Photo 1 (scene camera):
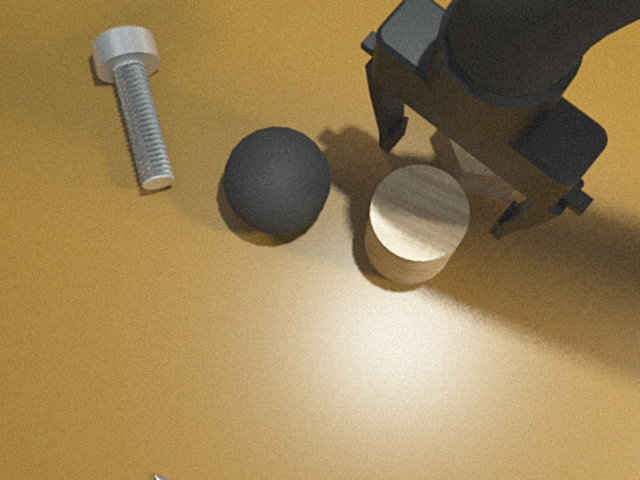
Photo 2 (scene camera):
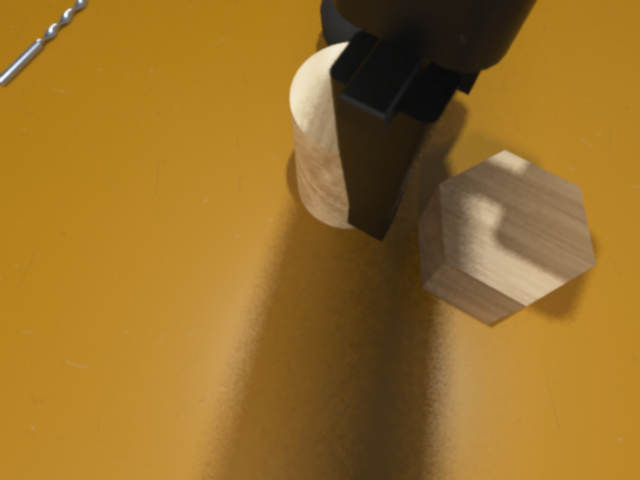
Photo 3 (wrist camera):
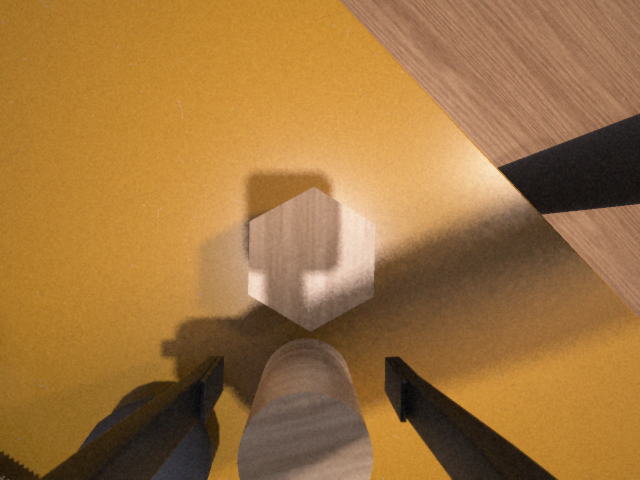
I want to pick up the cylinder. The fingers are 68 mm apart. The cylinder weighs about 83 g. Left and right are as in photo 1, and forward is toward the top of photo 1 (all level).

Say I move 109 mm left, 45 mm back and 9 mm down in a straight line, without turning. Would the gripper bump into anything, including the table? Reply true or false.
true
